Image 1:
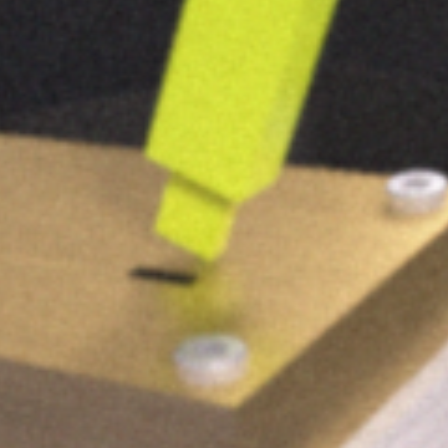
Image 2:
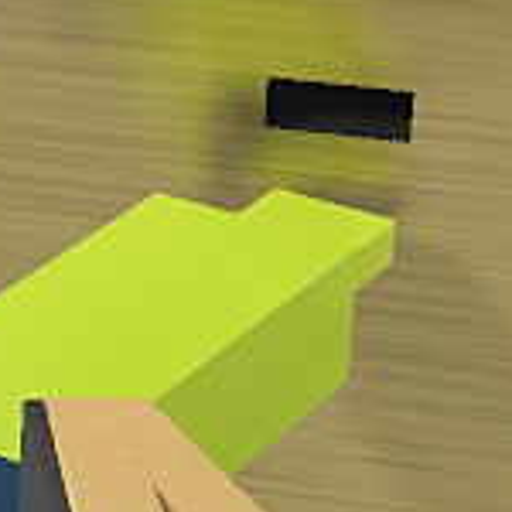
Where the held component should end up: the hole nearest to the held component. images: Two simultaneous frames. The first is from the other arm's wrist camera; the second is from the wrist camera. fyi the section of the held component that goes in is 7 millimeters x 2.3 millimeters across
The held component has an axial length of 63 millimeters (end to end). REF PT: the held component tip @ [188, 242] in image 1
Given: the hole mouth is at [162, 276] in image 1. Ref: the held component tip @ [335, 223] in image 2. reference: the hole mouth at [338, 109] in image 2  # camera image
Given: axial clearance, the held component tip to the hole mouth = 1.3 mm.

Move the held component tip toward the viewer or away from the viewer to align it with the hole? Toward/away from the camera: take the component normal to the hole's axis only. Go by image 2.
Toward

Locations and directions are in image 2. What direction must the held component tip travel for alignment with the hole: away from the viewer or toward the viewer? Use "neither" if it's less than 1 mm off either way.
Toward
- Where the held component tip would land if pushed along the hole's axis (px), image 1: [189, 254]
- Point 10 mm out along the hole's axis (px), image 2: [313, 181]
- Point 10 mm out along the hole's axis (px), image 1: [155, 183]

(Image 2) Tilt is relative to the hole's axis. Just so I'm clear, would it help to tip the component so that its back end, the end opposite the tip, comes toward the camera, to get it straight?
Yes

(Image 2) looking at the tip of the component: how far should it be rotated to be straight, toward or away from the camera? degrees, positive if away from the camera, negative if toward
+6°

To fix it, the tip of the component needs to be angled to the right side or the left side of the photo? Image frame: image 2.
It needs to be angled to the left side.

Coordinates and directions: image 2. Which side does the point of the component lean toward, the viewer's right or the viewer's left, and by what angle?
The viewer's right, 19°
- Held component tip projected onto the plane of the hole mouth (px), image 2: [338, 213]
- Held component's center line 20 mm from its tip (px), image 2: [137, 367]
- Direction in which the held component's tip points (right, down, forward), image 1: [-0.14, 0.77, 0.62]
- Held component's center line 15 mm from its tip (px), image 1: [226, 115]
